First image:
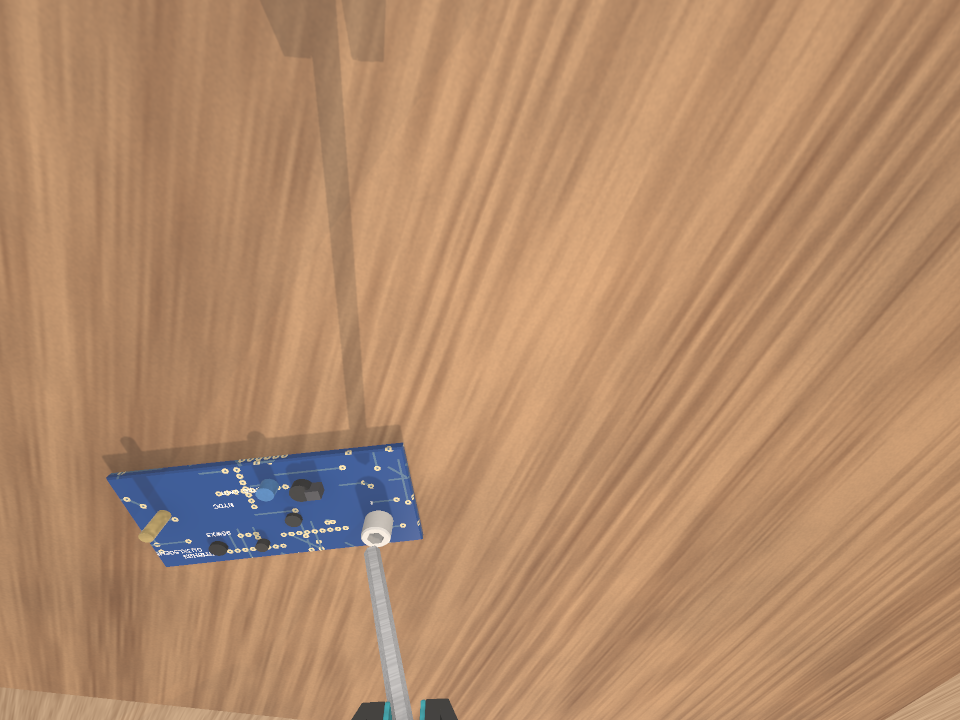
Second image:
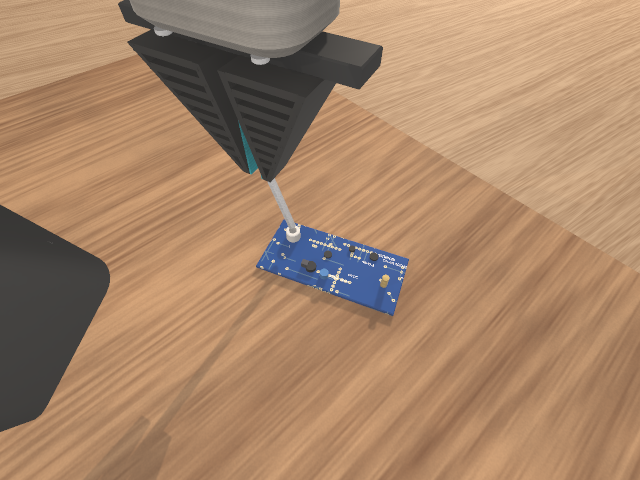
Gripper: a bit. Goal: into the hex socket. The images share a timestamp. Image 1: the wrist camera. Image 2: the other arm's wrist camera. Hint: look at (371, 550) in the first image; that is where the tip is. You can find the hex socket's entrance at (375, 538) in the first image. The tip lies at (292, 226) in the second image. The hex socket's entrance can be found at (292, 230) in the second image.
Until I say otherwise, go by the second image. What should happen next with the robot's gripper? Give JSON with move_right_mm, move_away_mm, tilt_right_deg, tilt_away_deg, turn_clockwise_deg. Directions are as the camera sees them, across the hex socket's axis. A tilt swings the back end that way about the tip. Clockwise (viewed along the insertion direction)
{"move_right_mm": 0.0, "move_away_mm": 0.5, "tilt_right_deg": 14, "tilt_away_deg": -11, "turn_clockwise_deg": -7}
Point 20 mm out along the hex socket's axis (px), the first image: (359, 619)
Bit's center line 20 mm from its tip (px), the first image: (386, 631)
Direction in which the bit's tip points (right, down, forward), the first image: [-0.37, -0.44, 0.82]
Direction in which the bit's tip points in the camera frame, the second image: [0.27, 0.68, 0.68]
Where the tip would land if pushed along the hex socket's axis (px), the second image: (292, 231)
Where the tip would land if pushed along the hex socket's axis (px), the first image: (374, 537)

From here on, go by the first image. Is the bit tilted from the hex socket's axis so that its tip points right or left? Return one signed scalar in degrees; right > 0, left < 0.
-18

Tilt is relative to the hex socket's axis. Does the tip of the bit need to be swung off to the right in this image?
Yes.
